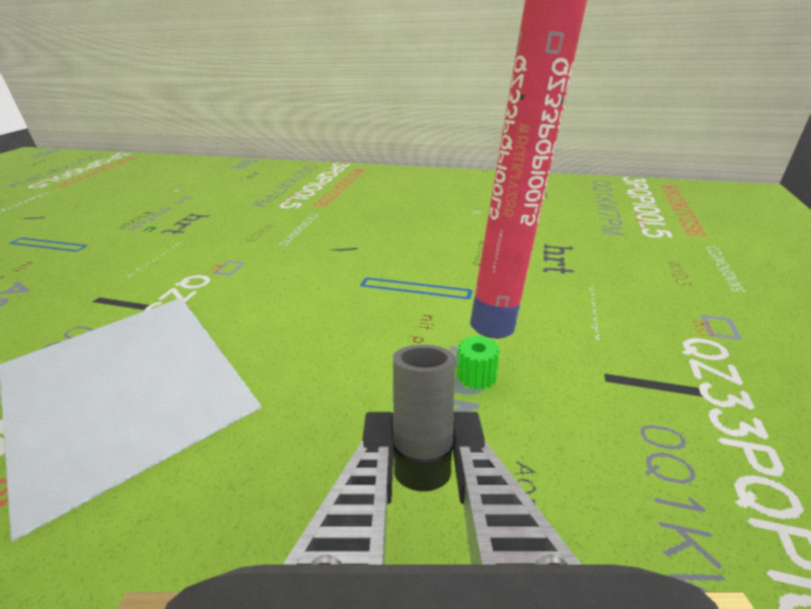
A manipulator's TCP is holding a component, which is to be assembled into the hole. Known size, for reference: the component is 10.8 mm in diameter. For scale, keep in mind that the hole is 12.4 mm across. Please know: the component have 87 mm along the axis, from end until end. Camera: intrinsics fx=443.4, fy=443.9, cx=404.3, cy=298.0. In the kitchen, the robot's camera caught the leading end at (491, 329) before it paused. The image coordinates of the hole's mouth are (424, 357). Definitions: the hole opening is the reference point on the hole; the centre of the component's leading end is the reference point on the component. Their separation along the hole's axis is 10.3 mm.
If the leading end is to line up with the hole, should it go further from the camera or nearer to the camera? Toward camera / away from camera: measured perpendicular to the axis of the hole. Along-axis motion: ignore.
further

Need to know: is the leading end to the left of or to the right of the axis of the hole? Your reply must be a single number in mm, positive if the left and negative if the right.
-16.6

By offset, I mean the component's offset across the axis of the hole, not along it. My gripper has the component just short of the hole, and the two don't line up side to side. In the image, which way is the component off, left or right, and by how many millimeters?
Right, 16.6 mm

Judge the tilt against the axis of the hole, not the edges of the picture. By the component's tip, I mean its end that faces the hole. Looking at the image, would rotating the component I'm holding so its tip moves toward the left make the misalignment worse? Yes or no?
Yes

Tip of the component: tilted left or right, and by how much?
Left by 6°

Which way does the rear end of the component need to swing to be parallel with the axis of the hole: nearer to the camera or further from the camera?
further

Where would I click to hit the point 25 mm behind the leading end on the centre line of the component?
(510, 229)

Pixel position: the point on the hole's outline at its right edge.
(447, 358)

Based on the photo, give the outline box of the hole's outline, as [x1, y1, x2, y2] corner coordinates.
[400, 347, 447, 367]

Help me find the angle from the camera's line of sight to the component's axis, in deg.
63

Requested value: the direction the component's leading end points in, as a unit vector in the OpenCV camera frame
[-0.09, 0.91, 0.42]

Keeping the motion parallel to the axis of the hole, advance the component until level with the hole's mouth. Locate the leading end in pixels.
(488, 367)

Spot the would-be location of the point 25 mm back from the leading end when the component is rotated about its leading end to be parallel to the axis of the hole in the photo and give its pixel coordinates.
(497, 226)
